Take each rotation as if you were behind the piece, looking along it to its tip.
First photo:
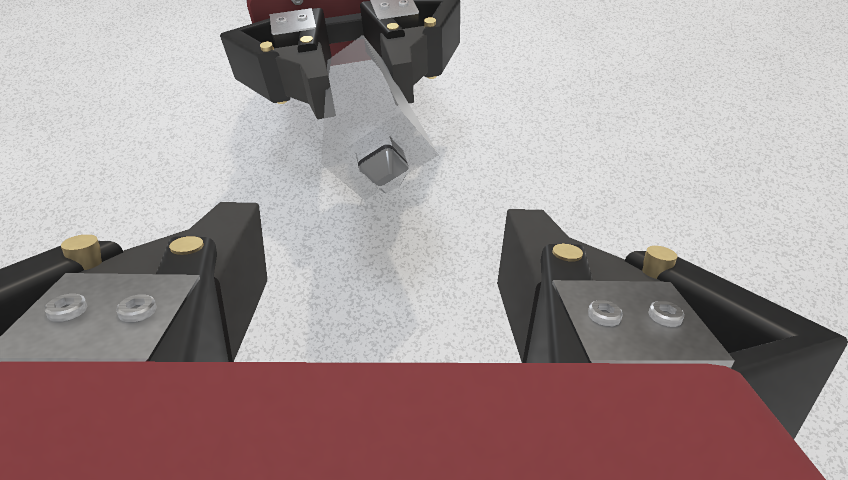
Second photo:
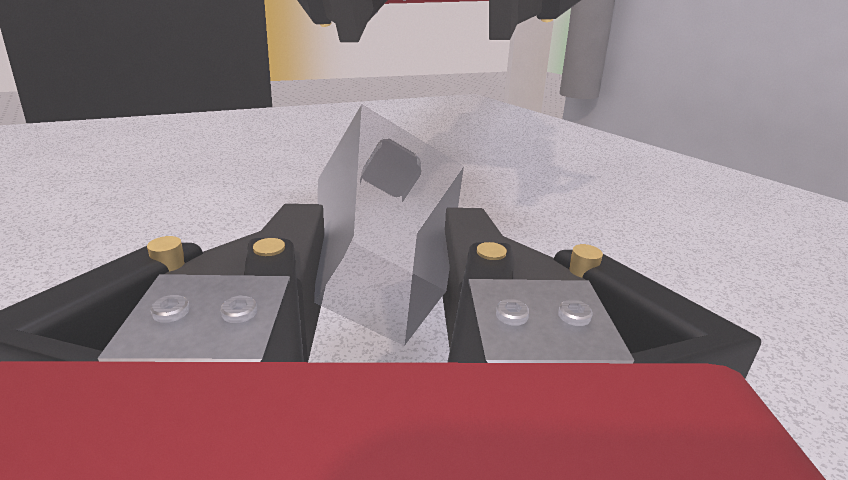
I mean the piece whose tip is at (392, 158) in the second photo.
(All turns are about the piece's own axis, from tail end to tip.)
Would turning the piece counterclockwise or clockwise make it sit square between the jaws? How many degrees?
counterclockwise, 30 degrees
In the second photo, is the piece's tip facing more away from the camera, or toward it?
away
